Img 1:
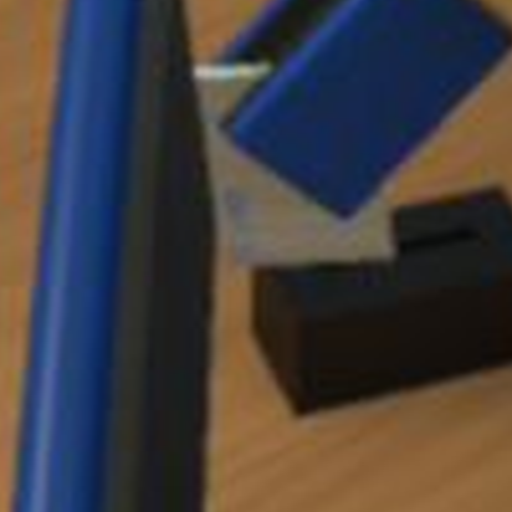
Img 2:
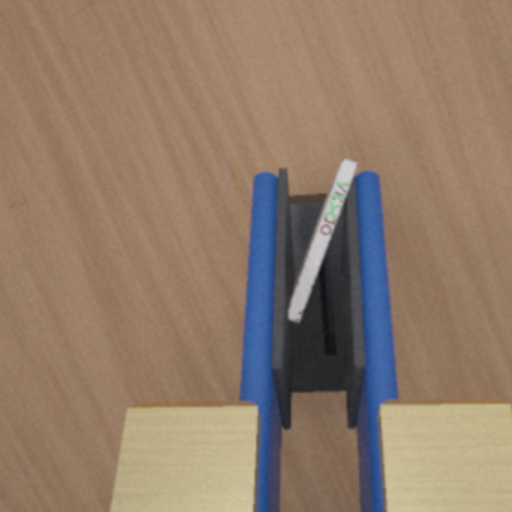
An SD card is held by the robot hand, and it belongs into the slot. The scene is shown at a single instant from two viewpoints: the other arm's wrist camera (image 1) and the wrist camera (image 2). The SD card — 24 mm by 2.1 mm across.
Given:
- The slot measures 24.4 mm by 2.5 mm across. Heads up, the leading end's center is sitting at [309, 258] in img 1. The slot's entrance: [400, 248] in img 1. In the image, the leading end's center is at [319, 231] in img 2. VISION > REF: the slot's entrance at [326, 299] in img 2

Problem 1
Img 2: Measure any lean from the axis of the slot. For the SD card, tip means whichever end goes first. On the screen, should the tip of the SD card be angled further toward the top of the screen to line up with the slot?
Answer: Yes
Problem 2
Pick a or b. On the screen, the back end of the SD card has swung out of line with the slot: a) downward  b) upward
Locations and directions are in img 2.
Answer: b
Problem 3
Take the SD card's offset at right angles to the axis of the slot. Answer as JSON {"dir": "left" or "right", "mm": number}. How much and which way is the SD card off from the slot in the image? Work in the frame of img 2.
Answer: {"dir": "left", "mm": 1.2}
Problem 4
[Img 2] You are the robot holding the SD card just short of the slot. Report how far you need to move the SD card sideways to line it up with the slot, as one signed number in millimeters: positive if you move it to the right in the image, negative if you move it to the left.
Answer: +1.2 mm
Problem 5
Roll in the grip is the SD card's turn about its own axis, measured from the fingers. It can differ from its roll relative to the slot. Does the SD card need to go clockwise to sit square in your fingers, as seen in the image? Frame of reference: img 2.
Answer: No
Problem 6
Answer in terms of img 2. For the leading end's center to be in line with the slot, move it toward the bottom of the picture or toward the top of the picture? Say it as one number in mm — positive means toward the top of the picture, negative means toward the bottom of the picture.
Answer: -14.1
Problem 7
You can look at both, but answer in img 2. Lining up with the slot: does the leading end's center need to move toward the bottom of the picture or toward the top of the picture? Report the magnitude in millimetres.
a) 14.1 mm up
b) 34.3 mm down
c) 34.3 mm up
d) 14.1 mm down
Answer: d
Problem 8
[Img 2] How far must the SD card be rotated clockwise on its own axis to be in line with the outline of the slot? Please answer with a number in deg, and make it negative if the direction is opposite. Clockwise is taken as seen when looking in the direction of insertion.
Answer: -24
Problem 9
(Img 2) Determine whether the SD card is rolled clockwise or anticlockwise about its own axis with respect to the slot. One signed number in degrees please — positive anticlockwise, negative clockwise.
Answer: -24
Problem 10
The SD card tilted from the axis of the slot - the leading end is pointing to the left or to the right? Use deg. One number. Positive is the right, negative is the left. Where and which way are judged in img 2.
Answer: -6
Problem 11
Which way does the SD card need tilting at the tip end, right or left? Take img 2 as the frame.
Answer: Right
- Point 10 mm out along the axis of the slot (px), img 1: [403, 194]
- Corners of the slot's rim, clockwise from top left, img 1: [318, 260], [473, 226], [480, 236], [324, 271]
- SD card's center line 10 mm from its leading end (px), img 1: [300, 201]
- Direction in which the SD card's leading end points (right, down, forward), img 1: [0.09, 0.79, 0.60]
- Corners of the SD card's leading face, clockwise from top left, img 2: [336, 171], [346, 174], [303, 291], [293, 287]
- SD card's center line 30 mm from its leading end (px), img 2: [320, 241]
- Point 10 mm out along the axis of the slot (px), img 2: [322, 313]
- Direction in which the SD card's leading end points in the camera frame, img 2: [0.00, -0.11, 0.99]
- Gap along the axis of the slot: 2.0 mm
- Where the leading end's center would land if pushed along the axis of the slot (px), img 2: [320, 230]
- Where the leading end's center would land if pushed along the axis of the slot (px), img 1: [308, 269]
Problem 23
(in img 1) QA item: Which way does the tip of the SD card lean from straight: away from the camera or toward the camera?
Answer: The tip leans 3° toward the camera.
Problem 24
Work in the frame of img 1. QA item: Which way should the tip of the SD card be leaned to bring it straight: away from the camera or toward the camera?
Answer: The tip should be leaned 3° away from the camera.
